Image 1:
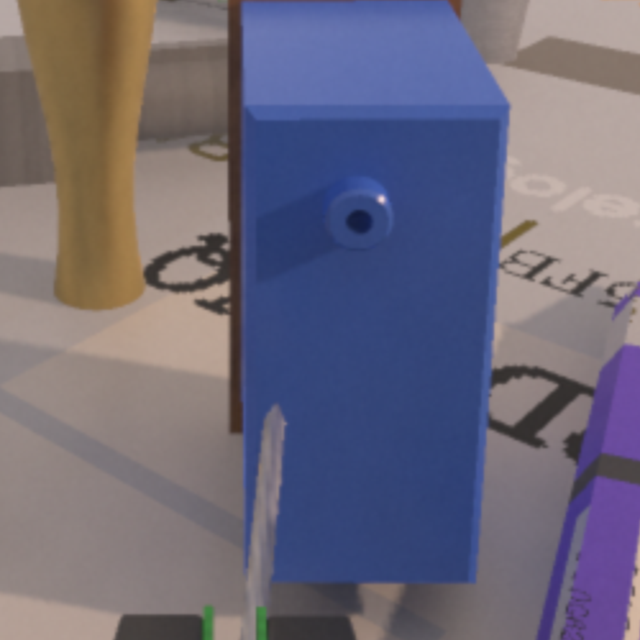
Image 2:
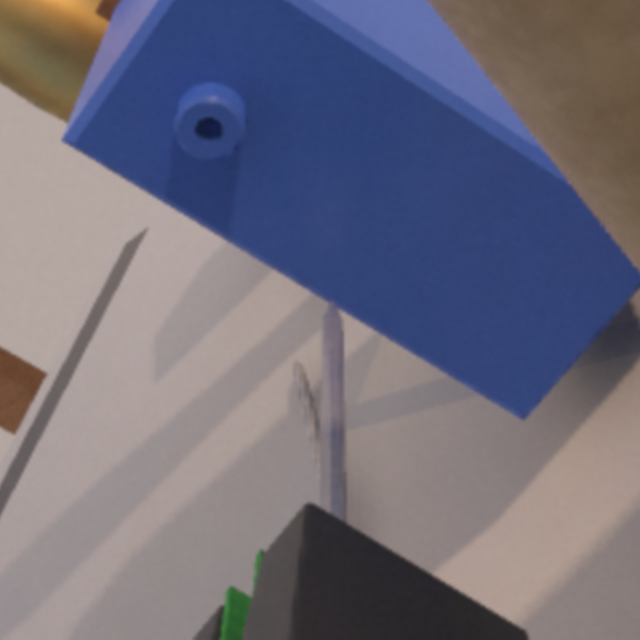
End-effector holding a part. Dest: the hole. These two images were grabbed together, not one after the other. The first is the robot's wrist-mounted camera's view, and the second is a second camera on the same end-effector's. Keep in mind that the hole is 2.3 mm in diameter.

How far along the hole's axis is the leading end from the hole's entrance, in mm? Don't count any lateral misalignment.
1.1 mm

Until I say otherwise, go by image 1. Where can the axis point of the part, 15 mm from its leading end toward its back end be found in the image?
[264, 519]

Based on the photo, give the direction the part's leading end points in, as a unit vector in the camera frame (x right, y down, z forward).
[0.11, -0.37, 0.92]

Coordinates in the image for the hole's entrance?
[359, 222]

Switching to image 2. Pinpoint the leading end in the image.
[332, 302]

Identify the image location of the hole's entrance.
[208, 130]

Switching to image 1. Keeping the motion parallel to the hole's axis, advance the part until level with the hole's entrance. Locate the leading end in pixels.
[275, 397]

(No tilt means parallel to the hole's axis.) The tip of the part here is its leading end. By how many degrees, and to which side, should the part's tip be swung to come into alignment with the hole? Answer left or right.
5 degrees, left

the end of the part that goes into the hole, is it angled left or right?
right

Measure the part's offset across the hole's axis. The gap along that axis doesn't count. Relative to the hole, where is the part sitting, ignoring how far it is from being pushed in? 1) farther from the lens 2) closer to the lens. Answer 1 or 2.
1

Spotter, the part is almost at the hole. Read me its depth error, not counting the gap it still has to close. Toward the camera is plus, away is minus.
-16.0 mm

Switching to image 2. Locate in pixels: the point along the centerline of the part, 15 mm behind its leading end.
[332, 428]

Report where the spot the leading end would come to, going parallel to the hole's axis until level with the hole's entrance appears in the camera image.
[331, 295]

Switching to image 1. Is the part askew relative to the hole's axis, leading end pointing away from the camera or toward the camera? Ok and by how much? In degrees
toward, 2°

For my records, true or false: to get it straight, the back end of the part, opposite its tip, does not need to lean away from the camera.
True

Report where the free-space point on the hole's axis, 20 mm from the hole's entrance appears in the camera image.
[386, 344]

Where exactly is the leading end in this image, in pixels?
[276, 404]

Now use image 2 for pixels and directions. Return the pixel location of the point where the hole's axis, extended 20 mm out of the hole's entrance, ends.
[188, 253]

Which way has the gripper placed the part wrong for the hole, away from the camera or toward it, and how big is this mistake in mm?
Away from the camera, 14.8 mm.

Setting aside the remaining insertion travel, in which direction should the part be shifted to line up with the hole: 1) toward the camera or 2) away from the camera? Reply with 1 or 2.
1

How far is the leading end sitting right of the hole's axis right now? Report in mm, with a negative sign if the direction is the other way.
10.9

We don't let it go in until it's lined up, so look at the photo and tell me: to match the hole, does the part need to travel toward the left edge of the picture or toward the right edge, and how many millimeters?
Toward the left edge, 10.9 mm
